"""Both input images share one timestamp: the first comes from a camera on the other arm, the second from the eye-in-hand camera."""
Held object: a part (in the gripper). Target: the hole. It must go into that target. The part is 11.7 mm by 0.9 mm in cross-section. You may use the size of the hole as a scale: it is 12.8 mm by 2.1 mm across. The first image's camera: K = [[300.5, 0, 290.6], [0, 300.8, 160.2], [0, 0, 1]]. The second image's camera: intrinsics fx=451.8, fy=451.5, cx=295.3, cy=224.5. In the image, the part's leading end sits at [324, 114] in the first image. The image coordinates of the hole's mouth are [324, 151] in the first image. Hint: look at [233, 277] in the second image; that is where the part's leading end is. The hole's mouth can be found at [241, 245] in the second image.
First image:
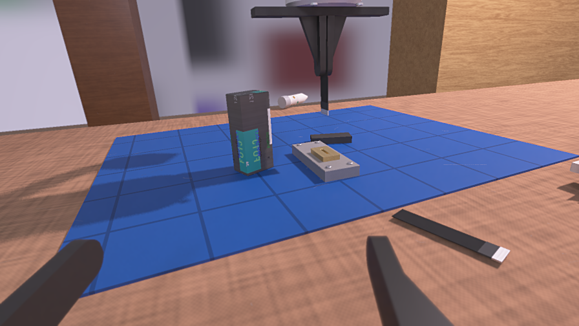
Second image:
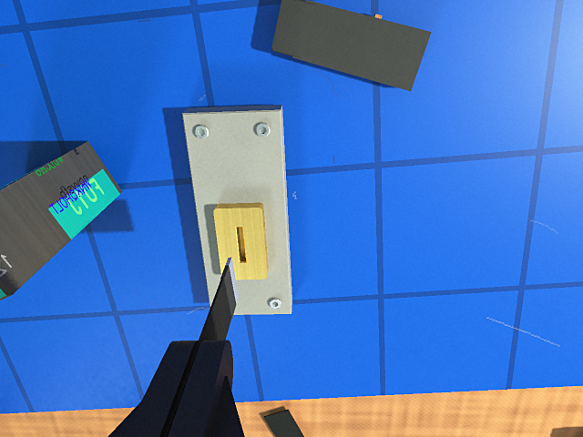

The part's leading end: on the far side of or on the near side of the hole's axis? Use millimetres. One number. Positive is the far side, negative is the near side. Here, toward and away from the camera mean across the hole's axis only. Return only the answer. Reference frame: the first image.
6.8
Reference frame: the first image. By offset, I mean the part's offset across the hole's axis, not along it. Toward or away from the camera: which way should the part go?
Toward the camera
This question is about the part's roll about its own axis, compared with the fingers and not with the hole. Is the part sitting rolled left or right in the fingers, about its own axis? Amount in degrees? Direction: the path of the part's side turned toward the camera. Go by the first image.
Right, 4 deg
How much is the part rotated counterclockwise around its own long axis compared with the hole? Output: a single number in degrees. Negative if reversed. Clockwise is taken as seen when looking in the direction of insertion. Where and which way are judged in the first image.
4
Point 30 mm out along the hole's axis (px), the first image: [324, 115]
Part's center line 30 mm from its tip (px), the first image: [324, 76]
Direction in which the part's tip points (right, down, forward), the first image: [0.05, 0.93, 0.35]
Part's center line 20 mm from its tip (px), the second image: [218, 324]
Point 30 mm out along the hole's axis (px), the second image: [225, 297]
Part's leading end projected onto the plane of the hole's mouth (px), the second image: [248, 227]
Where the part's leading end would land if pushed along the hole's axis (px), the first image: [324, 148]
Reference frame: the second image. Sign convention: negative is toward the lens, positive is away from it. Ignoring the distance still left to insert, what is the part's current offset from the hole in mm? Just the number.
-6.7
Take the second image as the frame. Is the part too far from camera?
No
